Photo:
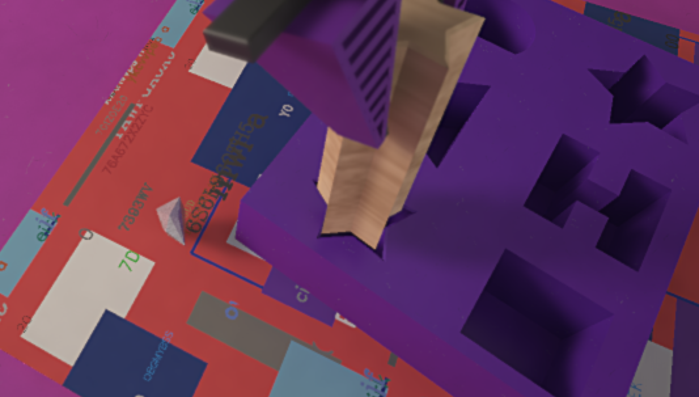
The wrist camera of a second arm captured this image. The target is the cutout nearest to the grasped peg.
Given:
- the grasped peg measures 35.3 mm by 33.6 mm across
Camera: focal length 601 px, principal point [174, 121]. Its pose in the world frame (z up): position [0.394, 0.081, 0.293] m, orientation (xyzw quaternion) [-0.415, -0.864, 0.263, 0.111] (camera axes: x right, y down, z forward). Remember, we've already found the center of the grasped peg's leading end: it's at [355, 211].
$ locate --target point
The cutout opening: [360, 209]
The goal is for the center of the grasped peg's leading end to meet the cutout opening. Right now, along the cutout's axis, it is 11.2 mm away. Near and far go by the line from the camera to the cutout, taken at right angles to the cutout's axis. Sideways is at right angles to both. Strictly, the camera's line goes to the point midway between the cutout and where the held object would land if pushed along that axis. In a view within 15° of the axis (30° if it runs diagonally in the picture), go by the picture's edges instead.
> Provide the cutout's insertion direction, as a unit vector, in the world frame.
[0.00, 0.00, -1.00]
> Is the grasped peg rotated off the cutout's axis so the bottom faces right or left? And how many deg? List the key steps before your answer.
Bottom at [355, 211]
50 mm back along its center line: [374, 146]
If it were straight, that would be at [386, 152]
The difference has a component of 12.9 px left
At about 2.95 px/mm, that's 12.9 / 2.95 = 4.4 mm
Its rear end leans asin(4.4 / 50) = 5° that way, so its bottom points right
Final answer: 5° right
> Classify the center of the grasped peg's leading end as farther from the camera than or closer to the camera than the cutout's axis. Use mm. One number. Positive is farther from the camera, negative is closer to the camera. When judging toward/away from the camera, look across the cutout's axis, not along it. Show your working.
Bottom at [355, 211], cutout at [360, 209]
Gap along the axis ≈ 11.2 mm
Pushed straight in, it lands at [349, 222]
Its miss has a component of 16.3 px closer to the camera
Scale that way ≈ 1.99 px/mm
Offset = 16.3 / 1.99 = 8.2 mm
Final answer: -8.2
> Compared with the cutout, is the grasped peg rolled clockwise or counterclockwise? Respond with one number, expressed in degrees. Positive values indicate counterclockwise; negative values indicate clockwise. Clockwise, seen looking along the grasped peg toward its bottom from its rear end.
0
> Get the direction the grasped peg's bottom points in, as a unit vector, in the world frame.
[-0.01, 0.09, -1.00]
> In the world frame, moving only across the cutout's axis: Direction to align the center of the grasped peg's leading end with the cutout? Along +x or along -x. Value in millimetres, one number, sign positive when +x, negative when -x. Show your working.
Move right ≈ 1.4 mm, along [-0.10, 1.00, 0.00]
Move farther from the camera ≈ 8.2 mm, along [-1.00, -0.10, 0.00]
x: 1.4 × -0.1 + 8.2 × -1.0 = -8.3 mm
Final answer: -8.3
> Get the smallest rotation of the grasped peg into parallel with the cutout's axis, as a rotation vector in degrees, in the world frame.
[-5, -1, 0]
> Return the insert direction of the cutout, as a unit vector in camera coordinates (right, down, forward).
[0.03, 0.55, 0.84]
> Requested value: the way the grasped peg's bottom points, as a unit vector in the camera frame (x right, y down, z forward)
[0.10, 0.58, 0.81]
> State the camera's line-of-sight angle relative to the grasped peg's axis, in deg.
29
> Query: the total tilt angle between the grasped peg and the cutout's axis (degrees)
5
